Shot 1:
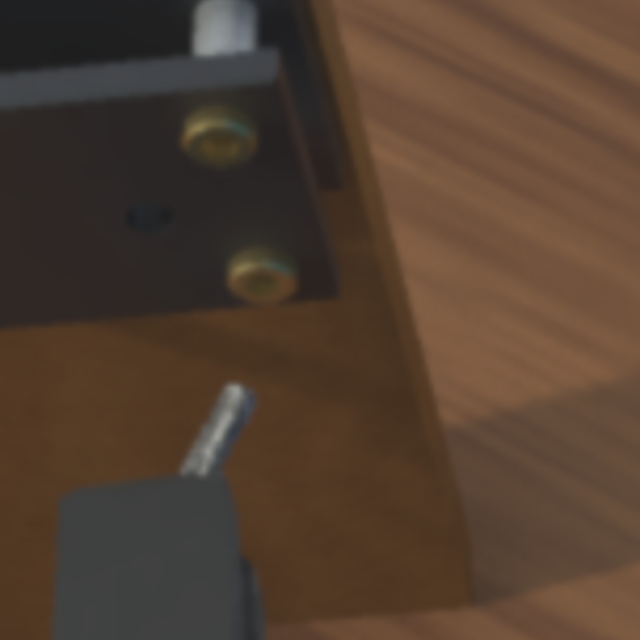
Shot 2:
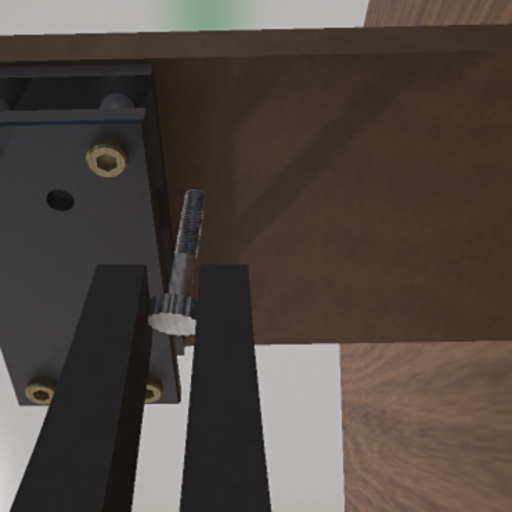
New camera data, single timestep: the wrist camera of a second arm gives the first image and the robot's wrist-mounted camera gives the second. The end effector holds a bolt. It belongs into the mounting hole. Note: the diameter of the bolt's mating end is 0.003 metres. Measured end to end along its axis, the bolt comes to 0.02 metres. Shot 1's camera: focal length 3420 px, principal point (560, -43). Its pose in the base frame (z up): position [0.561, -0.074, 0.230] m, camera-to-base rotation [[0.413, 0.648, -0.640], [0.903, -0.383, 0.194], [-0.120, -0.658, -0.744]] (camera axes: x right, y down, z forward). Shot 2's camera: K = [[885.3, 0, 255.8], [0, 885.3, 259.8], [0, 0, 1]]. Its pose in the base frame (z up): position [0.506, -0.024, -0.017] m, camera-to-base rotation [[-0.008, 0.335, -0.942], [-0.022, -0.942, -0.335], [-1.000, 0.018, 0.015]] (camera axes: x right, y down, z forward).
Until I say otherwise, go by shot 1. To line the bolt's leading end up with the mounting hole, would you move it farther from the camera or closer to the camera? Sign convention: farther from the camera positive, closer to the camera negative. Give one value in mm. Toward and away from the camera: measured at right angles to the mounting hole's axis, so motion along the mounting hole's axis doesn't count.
-19
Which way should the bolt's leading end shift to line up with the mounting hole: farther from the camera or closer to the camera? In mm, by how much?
closer, 19 mm
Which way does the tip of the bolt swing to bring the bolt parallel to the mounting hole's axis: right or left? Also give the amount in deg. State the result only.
left, 20.8°
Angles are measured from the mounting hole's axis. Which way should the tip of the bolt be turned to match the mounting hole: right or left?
Left
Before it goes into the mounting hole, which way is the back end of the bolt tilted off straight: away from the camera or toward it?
The back end is tilted 2.4° toward the camera.
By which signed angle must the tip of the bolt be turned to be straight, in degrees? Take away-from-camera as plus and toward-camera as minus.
-2.4°
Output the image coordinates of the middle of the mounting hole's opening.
(150, 218)
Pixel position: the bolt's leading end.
(240, 395)
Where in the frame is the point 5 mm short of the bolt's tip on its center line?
(217, 440)
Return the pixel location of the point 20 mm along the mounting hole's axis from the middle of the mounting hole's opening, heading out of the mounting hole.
(135, 426)
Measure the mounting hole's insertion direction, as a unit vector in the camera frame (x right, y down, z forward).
[-0.02, -0.75, 0.66]
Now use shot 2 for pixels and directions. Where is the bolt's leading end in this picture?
(196, 194)
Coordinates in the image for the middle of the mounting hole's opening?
(60, 200)
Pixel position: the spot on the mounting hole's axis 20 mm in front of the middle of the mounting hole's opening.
(35, 298)
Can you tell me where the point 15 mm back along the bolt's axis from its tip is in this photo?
(179, 292)
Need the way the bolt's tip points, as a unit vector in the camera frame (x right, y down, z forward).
[0.11, -0.88, 0.46]
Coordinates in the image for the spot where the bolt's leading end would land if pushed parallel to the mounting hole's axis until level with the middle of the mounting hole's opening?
(197, 177)
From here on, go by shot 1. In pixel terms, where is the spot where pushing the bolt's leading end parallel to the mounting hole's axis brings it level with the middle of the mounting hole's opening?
(242, 357)
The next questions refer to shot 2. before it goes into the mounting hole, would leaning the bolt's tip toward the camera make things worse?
yes
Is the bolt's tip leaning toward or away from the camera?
It's leaning toward the camera.
